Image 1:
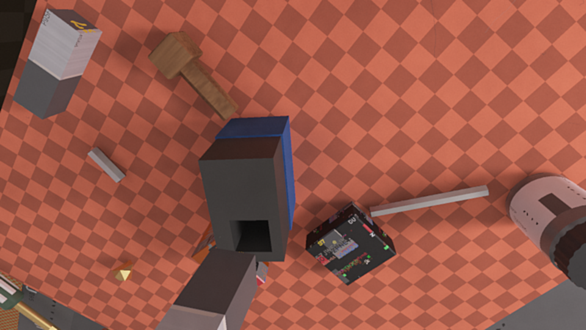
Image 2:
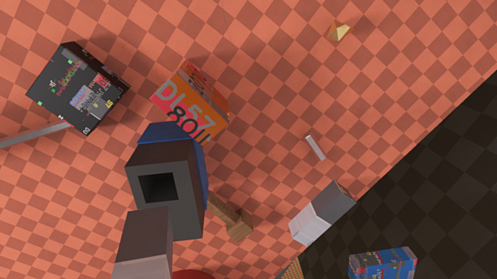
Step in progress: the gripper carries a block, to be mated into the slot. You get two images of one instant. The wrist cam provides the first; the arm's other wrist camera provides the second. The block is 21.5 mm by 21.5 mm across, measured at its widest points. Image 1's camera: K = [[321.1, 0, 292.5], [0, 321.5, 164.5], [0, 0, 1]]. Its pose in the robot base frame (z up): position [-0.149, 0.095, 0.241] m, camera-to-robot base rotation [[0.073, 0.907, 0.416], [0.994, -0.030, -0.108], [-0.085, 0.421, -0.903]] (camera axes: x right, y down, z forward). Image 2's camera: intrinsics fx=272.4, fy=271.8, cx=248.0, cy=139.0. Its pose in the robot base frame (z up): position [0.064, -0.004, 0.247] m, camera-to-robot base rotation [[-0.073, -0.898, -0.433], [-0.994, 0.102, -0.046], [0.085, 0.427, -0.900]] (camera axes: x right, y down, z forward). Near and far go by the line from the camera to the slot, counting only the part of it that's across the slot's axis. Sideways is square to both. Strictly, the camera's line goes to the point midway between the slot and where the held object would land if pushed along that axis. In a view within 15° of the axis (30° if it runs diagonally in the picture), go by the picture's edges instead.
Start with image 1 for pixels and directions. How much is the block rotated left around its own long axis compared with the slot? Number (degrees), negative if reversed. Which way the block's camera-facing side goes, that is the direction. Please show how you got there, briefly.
Across its tip, its midline runs from (214, 265) to (256, 272)
Matched to the slot, that would run from (214, 266) to (256, 270)
So it's rolled about 4° right
Final answer: -4

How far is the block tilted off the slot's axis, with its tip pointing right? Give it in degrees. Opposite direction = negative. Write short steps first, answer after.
Tip at (235, 268)
30 mm back along its center line: (206, 320)
If it were straight, that would be at (216, 322)
The difference has a component of 10.1 px left
At about 2.51 px/mm, that's 10.1 / 2.51 = 4.0 mm
Its rear end leans asin(4.0 / 30) = 8° that way, so its tip points right
Final answer: 8

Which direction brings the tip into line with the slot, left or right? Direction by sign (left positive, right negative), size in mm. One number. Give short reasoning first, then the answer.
Tip at (235, 268), slot at (251, 236)
Gap along the axis ≈ 29.3 mm
Pushed straight in, it lands at (248, 231)
Its miss has a component of 4.5 px left
Scale that way ≈ 1.76 px/mm
Offset = 4.5 / 1.76 = 2.6 mm
Final answer: -2.6

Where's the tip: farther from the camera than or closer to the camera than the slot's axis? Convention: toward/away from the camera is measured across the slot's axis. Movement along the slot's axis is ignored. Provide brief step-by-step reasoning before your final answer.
Image 1: tip at (235, 268), slot at (251, 236)
Image 2: tip at (151, 223), slot at (158, 188)
Let g be the gap along the axis, d the offset away from image 1's camera, and s the offset to the right in image 1
s ≈ -2.5 mm
In image 1 it looks 16.5 mm out along the axis: 0.63 g + 0.77 d + 0.01 s = 16.5
In image 2 it looks 19.6 mm out along the axis: 0.6 g - 0.79 d + 0.07 s = 19.6
Solving: g = 29.5 mm, d = -2.7 mm
Final answer: closer

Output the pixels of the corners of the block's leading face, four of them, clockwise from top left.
(212, 247), (255, 254), (257, 288), (216, 281)

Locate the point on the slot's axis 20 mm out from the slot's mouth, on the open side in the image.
(243, 260)

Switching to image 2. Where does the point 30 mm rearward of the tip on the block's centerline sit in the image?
(145, 267)

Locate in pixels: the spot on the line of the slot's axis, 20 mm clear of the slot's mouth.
(151, 208)

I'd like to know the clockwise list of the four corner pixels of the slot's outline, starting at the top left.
(137, 175), (172, 172), (178, 199), (145, 203)

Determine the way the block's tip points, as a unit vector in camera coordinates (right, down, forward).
[-0.22, -0.42, 0.88]

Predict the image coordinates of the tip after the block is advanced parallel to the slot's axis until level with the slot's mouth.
(161, 192)

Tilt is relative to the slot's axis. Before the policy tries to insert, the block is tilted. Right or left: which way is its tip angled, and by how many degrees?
Left, 8 degrees

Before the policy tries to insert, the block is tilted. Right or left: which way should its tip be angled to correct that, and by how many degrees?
Right, 8 degrees
